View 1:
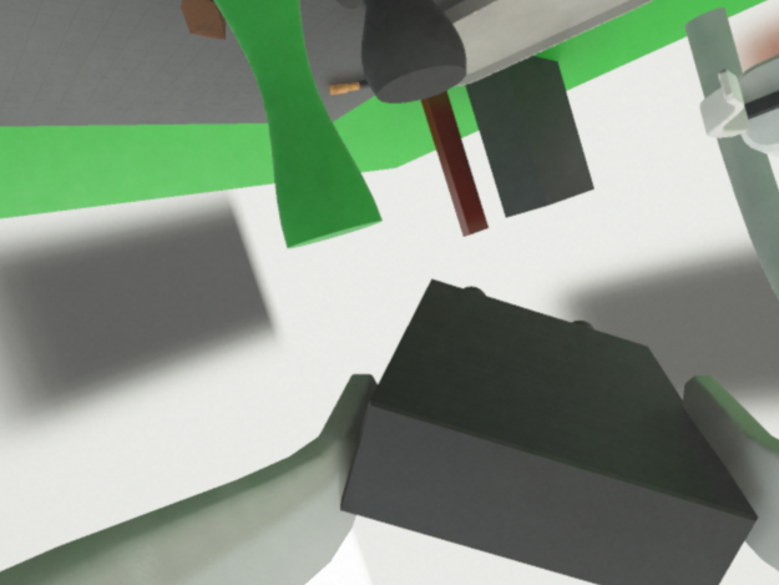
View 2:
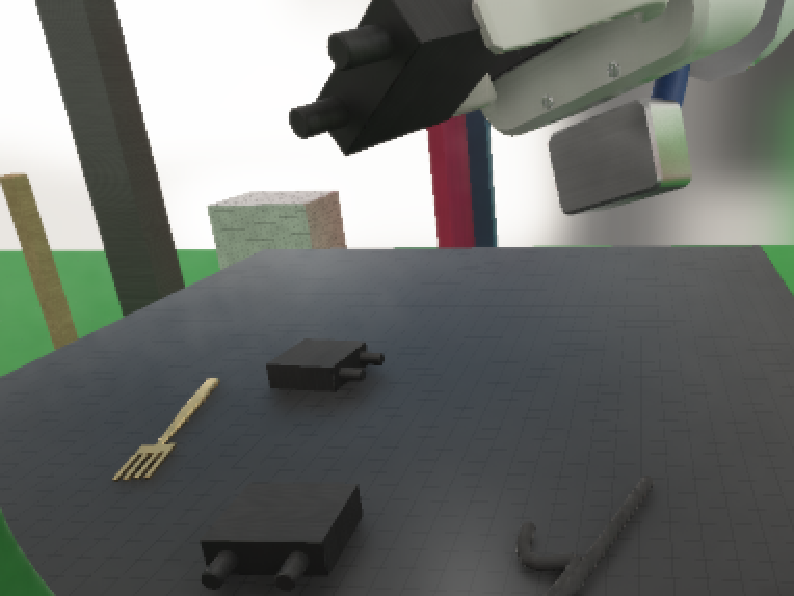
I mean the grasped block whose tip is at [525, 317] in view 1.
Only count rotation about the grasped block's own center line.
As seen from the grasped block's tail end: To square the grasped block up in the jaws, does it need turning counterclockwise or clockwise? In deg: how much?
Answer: counterclockwise, 17°
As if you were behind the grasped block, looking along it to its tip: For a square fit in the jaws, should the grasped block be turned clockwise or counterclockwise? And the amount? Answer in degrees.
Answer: counterclockwise, 17°
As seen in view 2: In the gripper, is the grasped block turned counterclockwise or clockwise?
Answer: counterclockwise
